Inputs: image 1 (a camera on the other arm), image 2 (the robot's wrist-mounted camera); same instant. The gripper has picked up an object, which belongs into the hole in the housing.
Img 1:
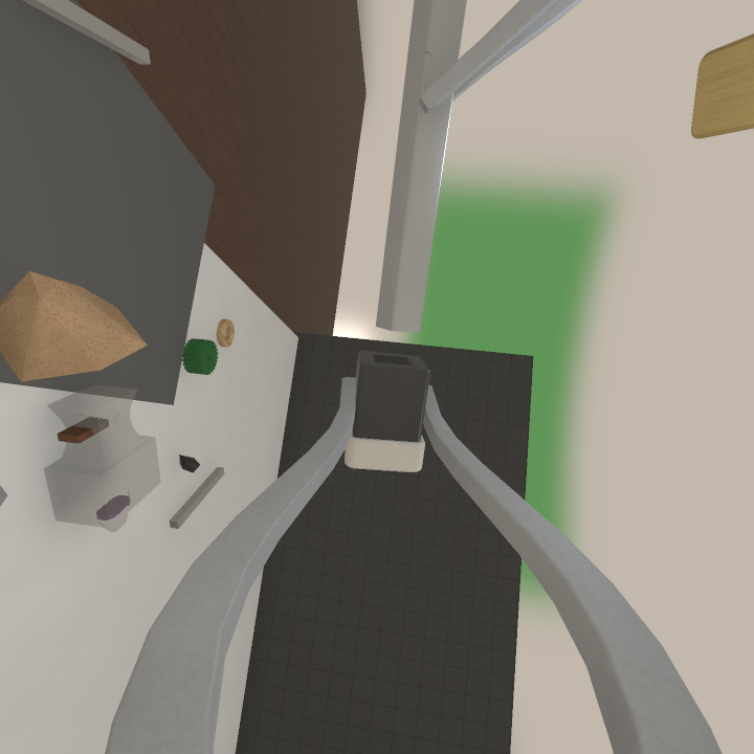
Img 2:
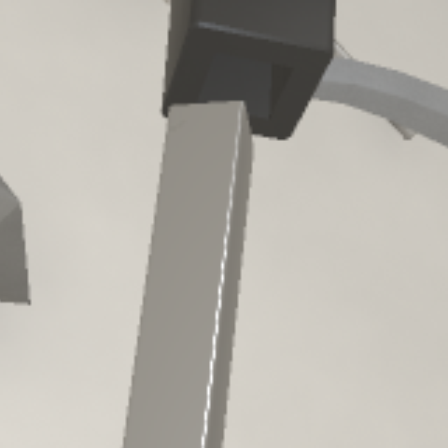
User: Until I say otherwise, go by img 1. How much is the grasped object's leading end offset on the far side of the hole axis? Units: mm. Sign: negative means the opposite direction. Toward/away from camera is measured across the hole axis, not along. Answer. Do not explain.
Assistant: 4.2
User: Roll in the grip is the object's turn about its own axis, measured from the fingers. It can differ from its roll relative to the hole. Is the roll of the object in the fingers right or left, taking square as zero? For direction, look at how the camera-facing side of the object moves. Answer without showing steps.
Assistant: Right
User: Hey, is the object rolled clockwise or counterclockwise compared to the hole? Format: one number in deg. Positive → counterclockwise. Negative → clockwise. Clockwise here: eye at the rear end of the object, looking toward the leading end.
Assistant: 24
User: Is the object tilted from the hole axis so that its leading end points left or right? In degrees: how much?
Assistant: 0 deg
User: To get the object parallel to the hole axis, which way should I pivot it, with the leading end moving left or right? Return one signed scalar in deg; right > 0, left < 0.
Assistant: 0
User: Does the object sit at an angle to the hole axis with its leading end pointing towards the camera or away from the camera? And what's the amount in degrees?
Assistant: 3 deg towards
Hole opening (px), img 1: (392, 359)
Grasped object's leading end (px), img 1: (397, 329)
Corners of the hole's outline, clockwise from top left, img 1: (373, 354), (408, 357), (413, 365), (375, 362)
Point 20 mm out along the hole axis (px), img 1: (400, 290)
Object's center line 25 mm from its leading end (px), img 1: (408, 241)
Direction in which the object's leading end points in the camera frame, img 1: [-0.12, 0.97, 0.21]
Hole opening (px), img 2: (243, 87)
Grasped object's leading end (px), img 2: (212, 128)
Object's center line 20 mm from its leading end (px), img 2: (196, 258)
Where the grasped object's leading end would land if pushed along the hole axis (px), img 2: (215, 77)
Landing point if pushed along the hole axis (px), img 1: (394, 357)
